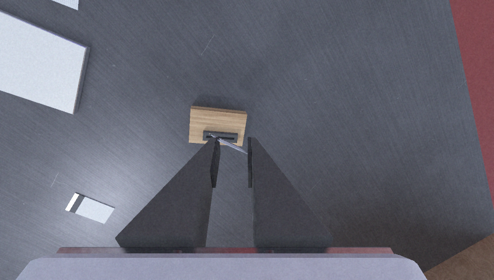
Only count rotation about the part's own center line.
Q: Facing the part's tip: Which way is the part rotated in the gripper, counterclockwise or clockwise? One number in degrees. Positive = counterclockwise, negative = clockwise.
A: 27
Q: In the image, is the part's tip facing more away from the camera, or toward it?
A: Away
